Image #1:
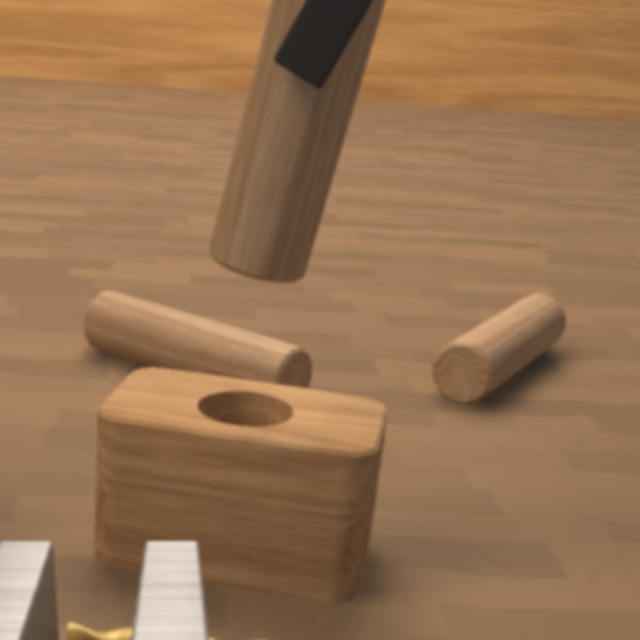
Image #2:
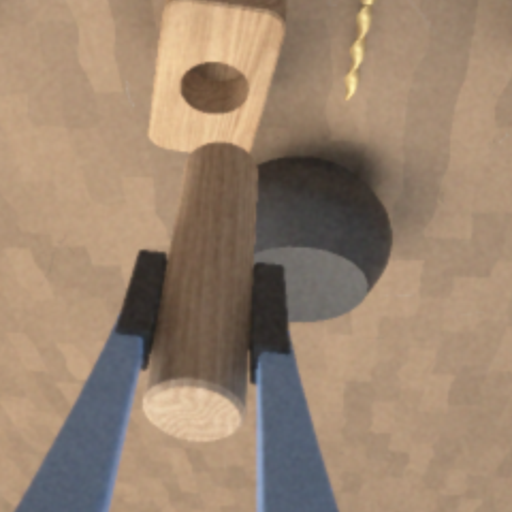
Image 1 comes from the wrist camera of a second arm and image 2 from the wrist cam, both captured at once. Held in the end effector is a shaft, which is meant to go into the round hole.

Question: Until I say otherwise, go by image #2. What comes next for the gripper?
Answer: Tilt the shaft's tail end 10 degrees away from the camera, pivoting on its leading end. Move the shaft 4 mm left. Then slide it straight in.
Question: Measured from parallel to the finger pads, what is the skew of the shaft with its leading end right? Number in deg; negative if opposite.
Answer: 0
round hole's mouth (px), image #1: (245,408)
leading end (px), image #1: (255,266)
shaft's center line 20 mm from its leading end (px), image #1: (285,156)
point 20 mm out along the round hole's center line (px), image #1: (253,308)
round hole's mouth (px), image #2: (214,89)
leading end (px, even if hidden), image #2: (220,169)
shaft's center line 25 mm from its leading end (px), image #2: (213,238)
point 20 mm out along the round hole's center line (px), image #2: (207,142)
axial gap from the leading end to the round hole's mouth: 29 mm
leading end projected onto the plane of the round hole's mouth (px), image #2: (229,90)
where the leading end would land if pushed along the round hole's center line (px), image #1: (243,415)
